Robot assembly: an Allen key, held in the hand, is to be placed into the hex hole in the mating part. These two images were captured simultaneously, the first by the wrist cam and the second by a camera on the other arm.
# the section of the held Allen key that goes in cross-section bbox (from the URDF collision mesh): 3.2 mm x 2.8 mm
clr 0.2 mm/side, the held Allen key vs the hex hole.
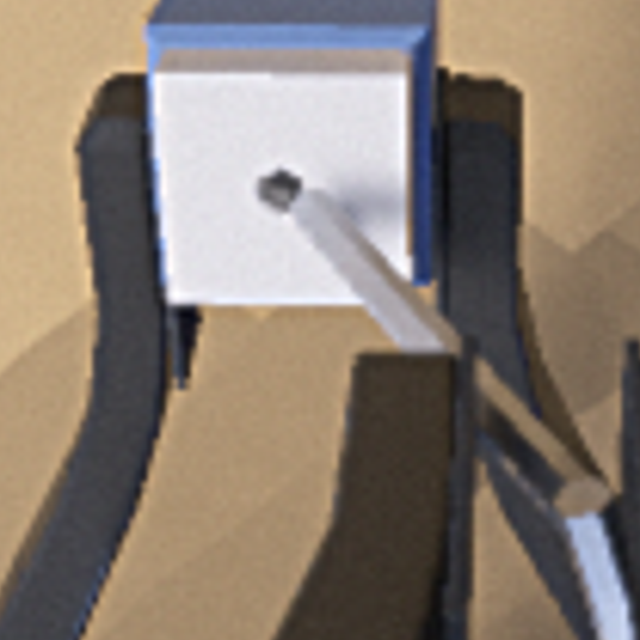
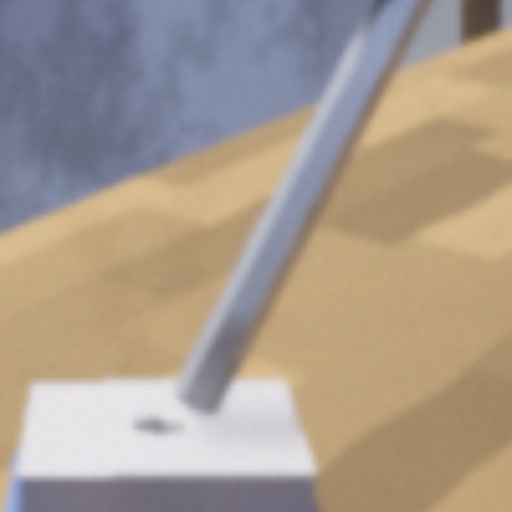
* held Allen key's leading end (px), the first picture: (308, 206)
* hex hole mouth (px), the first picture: (282, 192)
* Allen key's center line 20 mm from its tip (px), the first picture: (422, 334)
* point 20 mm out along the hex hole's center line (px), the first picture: (248, 330)
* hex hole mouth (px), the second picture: (162, 424)
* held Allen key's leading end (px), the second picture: (193, 405)
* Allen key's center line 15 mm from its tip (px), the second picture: (301, 198)
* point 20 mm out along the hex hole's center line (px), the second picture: (162, 115)
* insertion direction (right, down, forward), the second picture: [0.00, 0.94, 0.35]
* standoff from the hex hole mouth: 1 mm
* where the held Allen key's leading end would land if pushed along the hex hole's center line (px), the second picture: (193, 426)
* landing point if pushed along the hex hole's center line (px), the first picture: (310, 198)
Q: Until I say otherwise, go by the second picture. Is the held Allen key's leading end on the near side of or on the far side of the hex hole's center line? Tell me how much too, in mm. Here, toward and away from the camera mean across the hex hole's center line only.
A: 0 mm
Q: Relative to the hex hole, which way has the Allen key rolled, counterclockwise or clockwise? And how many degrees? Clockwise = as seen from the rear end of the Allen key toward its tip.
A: Hard to tell from this view: somewhere between 6 degrees clockwise and 29 degrees counterclockwise. I'd look again from closer, or from another side.
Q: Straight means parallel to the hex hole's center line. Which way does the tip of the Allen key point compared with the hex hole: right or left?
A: Left
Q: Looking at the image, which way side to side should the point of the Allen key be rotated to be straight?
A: Right
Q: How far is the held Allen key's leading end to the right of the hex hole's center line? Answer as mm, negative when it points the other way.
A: 2
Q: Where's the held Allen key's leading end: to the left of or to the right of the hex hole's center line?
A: right
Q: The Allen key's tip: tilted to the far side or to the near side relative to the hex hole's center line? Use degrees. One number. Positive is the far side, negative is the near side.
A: -1
